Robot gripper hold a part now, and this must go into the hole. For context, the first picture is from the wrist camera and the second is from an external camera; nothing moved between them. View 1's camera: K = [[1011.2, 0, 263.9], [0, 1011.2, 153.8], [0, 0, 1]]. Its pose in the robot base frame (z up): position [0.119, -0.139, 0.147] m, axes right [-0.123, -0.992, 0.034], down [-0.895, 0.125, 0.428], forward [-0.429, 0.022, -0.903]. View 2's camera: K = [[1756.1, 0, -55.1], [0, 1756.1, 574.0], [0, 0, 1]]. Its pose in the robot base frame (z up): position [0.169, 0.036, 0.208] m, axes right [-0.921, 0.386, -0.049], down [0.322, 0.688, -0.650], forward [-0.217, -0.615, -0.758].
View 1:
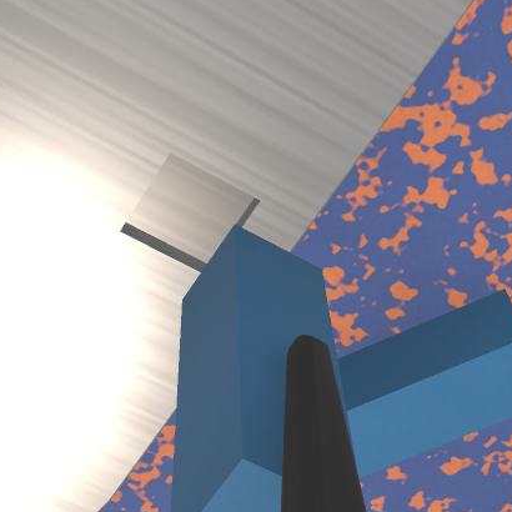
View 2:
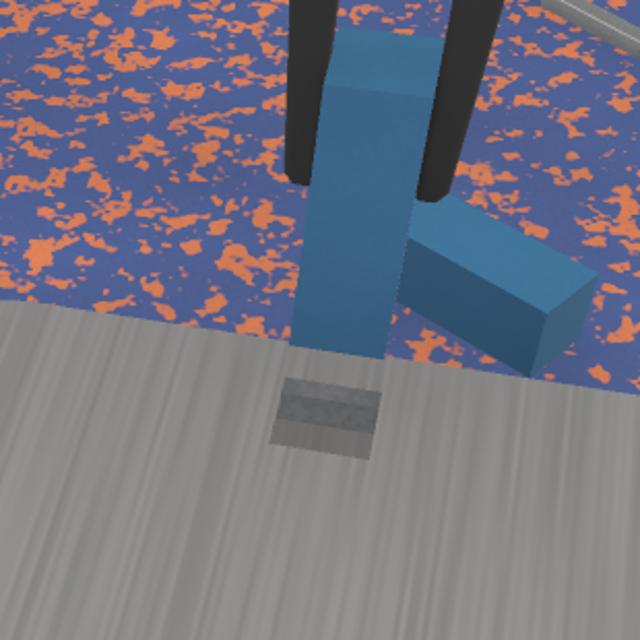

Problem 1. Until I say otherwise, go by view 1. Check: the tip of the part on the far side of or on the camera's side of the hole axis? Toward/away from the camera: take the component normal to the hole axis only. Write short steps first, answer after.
View 1: tip at (251, 284), hole at (189, 216)
View 2: tip at (342, 322), hole at (326, 417)
Let g be the gap along the axis, d the offset away from view 1's camera, and s the offset to the right in view 1
s ≈ 9.0 mm
In view 1 it looks 9.0 mm out along the axis: 0.48 g + 0.87 d - 0.05 s = 9.0
In view 2 it looks 14.7 mm out along the axis: 0.72 g + 0.33 d + 0.61 s = 14.7
Solving: g = 10.5 mm, d = 5.1 mm
Final answer: Far side
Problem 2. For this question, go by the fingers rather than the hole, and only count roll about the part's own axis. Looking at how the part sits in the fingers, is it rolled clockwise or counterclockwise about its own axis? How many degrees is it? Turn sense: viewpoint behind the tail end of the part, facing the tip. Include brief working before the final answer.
Across its tip, its midline runs from (208, 262) to (294, 305)
Square in the fingers, that would run from (208, 262) to (294, 305)
So it's rolled about 0°
Final answer: 0°
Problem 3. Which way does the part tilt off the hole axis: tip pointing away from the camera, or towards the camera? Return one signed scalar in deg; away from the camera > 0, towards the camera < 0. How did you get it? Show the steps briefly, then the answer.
Tip at (251, 284)
30 mm back along its center line: (260, 429)
If it were straight, that would be at (257, 428)
The difference has a component of 1.0 px away from the camera
At about 6.95 px/mm, that's 1.0 / 6.95 = 0.1 mm
Its tail end leans asin(0.1 / 30) = 0° that way
Final answer: 0
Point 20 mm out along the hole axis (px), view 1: (184, 291)
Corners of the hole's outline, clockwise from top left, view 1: (170, 152), (260, 200), (207, 276), (119, 231)
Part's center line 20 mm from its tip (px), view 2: (360, 215)
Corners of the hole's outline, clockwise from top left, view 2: (284, 376), (382, 392), (369, 460), (268, 443)
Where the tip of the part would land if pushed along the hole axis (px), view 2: (334, 372)
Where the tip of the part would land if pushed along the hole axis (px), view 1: (250, 246)
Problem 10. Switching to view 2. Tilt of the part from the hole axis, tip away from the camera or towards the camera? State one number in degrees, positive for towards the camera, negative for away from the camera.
+1
